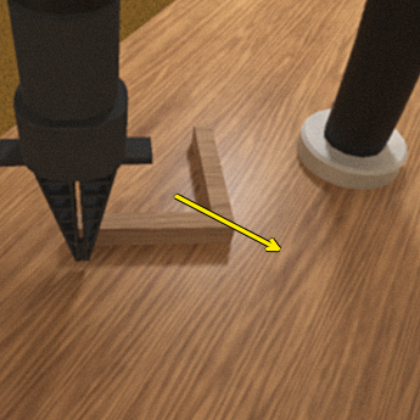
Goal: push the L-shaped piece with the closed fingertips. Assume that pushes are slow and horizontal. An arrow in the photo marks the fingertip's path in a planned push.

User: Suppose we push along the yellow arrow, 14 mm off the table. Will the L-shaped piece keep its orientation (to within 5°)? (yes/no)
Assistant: yes
